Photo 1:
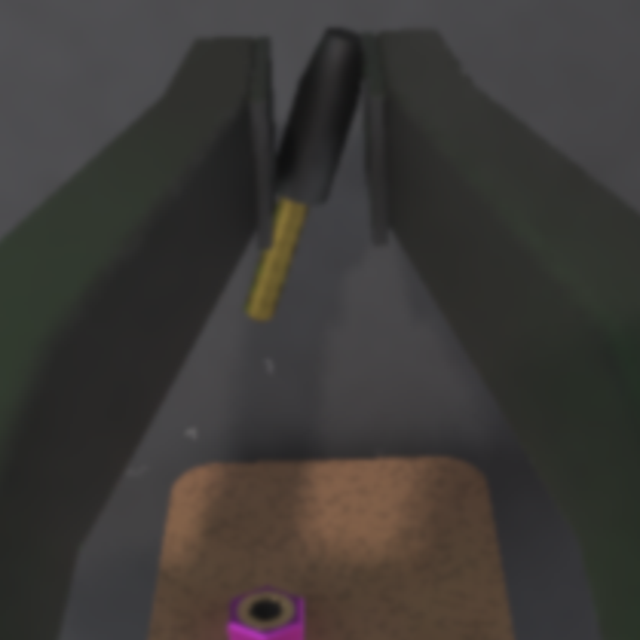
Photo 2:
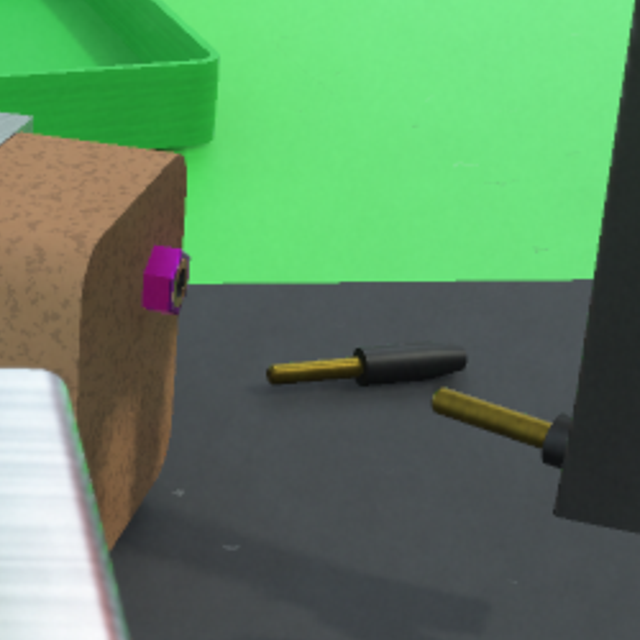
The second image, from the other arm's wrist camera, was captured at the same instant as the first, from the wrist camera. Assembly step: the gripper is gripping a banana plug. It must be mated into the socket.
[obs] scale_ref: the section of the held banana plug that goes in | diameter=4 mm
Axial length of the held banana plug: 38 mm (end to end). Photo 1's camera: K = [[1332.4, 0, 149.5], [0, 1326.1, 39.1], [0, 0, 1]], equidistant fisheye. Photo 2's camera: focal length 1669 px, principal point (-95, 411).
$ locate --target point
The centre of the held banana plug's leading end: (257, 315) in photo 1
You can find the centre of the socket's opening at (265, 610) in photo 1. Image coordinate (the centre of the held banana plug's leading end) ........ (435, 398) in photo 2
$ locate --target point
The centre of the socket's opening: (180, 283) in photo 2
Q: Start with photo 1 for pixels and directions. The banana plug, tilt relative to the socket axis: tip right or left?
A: Left
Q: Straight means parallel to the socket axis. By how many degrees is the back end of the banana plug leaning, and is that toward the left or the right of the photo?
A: 18°, toward the right.
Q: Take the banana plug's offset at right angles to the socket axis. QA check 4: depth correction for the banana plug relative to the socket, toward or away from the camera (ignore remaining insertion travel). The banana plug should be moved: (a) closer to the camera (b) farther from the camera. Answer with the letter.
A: a
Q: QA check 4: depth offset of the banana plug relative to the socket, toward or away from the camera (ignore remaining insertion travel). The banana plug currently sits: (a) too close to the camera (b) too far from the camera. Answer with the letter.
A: b
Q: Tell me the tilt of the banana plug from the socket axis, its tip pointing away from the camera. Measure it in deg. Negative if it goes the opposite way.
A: 1
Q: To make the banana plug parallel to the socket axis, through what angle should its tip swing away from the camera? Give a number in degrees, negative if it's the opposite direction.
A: -1
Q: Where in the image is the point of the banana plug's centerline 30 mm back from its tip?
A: (326, 100)
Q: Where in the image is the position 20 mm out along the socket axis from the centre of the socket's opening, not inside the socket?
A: (260, 493)
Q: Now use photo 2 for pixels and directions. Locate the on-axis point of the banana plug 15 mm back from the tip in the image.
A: (533, 431)
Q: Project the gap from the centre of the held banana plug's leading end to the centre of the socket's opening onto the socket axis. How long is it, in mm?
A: 39.3 mm
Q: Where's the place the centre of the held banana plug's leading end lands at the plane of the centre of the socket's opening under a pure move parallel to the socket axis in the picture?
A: (176, 351)
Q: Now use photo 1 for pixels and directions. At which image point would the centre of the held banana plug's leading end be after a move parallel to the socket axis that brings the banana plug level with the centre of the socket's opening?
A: (268, 555)
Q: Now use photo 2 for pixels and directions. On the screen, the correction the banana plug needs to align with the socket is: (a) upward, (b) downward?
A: (a) upward
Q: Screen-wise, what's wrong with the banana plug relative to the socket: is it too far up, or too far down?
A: It's too far down on the screen.
